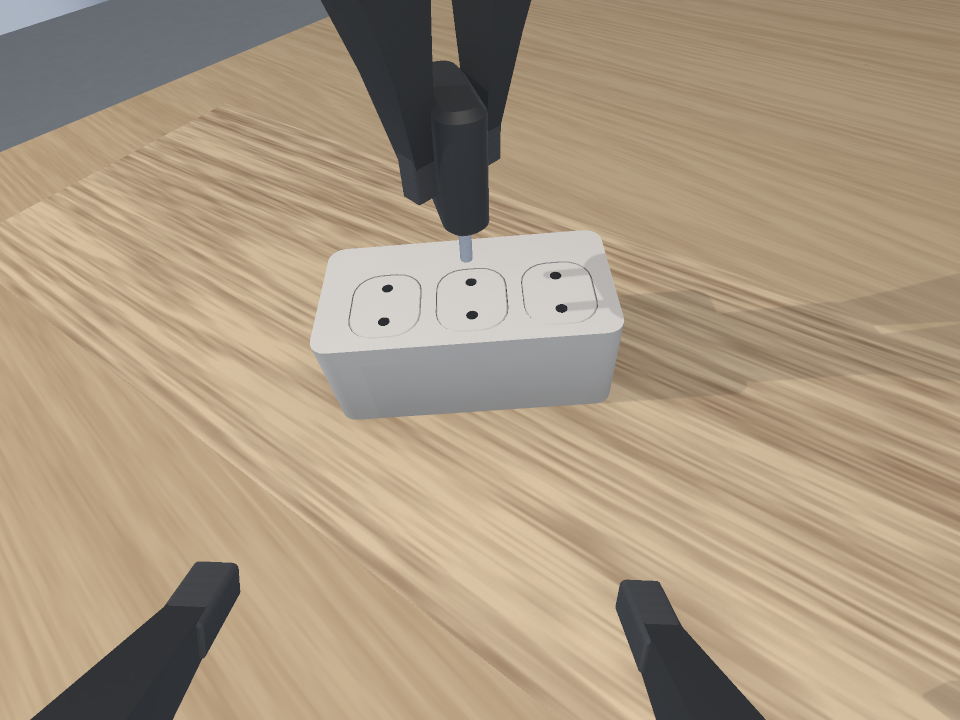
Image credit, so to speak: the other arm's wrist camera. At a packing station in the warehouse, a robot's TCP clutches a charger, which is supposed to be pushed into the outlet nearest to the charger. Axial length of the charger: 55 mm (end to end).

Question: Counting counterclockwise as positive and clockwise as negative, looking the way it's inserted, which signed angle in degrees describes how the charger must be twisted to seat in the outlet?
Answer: -14°
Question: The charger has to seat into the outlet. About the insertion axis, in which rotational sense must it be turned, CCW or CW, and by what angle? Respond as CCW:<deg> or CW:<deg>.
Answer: CW:14
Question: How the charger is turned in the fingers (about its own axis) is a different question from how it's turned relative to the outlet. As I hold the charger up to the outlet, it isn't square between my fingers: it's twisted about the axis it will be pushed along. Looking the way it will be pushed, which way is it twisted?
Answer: Clockwise
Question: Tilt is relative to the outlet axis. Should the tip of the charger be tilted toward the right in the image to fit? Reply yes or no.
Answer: yes
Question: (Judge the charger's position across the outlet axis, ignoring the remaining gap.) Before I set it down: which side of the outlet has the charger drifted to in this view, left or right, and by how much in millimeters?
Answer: Left, 2 millimeters
